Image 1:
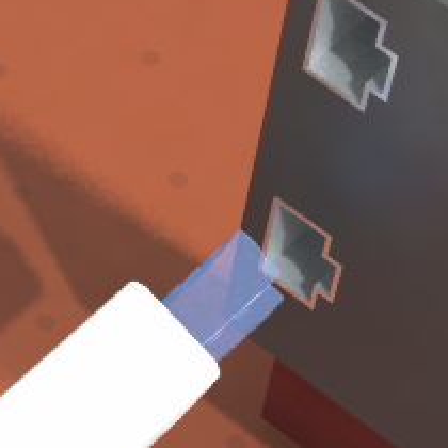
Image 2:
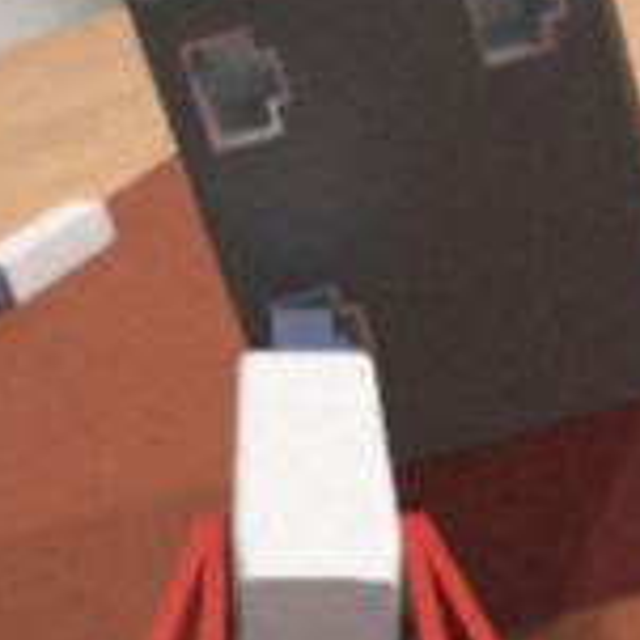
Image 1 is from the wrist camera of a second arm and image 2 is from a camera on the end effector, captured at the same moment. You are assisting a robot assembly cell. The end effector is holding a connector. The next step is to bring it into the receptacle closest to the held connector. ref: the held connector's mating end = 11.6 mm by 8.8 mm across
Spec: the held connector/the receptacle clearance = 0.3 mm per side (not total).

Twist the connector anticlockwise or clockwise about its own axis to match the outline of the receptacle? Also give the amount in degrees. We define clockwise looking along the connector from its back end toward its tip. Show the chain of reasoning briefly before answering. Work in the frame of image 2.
Across its tip, its midline runs from (264, 354) to (338, 354)
Matched to the receptacle, that would run from (265, 365) to (337, 344)
So it's rolled about 18° clockwise
=> Anticlockwise, 18 degrees

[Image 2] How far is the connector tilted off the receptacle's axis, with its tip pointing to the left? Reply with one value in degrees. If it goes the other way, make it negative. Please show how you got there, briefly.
Tip at (301, 354)
50 mm back along its center line: (316, 615)
If it were straight, that would be at (316, 615)
The difference has a component of 0.0 px to the left
At about 11.81 px/mm, that's 0.0 / 11.81 = 0.0 mm
Its back end leans asin(0.0 / 50) = 0° that way
=> 0

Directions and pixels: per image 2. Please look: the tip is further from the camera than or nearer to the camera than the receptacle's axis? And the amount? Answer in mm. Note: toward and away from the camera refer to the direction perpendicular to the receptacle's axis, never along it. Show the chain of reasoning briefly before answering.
Image 2: tip at (301, 354), receptacle at (317, 342)
Image 1: tip at (243, 271), receptacle at (294, 253)
Let g be the gap along the axis, d the offset away from image 2's camera, and s the offset to the right in image 2
s ≈ -2.0 mm
In image 2 it looks 1.2 mm out along the axis: 0.43 g + 0.9 d + 0.01 s = 1.2
In image 1 it looks 5.5 mm out along the axis: 0.83 g + 0.55 d - 0.07 s = 5.5
Solving: g = 8.1 mm, d = -2.5 mm
=> Nearer, 2.5 mm

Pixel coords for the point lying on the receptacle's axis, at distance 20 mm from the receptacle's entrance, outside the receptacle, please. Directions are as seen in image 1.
(182, 355)

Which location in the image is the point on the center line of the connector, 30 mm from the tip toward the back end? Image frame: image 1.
(69, 429)

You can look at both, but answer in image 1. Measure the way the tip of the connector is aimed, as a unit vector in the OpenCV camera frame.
[0.67, -0.64, 0.37]

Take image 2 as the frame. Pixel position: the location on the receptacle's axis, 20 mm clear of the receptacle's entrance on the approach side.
(324, 421)

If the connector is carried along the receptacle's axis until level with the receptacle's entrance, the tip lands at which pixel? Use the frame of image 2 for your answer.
(299, 326)

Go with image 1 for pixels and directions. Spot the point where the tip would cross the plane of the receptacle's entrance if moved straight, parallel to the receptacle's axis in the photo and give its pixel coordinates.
(288, 231)
